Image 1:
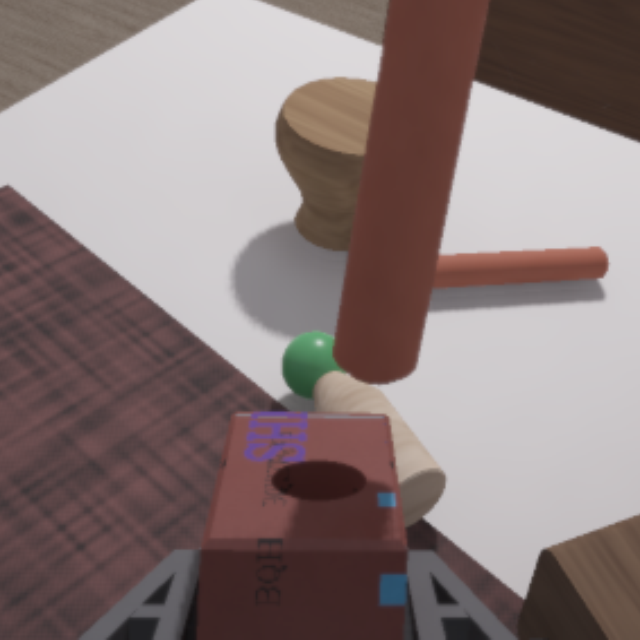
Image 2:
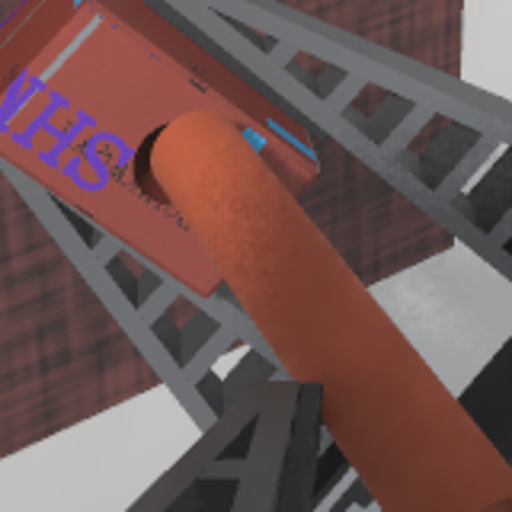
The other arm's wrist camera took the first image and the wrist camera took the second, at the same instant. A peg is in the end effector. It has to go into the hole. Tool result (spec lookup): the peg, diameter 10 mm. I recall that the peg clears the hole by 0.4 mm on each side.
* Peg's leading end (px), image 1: x=373, y=365
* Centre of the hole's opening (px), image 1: x=319, y=479
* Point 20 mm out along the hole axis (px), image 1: x=327, y=306
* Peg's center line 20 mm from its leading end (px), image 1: x=400, y=214
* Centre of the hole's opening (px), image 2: x=179, y=163
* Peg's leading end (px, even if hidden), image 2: x=190, y=145
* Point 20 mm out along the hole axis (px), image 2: x=188, y=236
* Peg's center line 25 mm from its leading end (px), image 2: x=275, y=259
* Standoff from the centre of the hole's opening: 12 mm
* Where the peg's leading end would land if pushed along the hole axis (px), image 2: x=185, y=107
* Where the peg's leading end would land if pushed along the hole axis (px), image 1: x=368, y=464

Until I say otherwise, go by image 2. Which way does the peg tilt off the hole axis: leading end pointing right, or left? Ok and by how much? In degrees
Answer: 15° left

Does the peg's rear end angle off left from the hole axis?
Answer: No

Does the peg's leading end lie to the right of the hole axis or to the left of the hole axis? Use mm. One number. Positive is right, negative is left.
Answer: 2

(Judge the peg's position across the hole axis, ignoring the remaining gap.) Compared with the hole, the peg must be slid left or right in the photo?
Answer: Left

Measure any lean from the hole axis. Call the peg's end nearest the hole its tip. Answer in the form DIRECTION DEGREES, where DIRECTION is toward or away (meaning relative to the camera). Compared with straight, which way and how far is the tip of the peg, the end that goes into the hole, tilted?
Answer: toward 9

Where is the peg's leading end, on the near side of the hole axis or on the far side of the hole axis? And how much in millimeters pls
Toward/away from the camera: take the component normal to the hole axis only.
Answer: 7 mm to the near side

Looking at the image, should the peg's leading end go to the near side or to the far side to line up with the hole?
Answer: Far side

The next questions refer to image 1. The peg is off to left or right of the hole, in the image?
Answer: Right

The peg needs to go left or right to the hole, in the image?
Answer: Left

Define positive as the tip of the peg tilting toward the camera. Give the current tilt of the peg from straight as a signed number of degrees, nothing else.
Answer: -17

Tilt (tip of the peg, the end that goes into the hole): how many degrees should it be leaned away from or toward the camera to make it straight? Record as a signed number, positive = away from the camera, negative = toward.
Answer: -17°

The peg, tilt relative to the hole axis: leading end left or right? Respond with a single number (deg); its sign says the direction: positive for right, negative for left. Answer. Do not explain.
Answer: -6
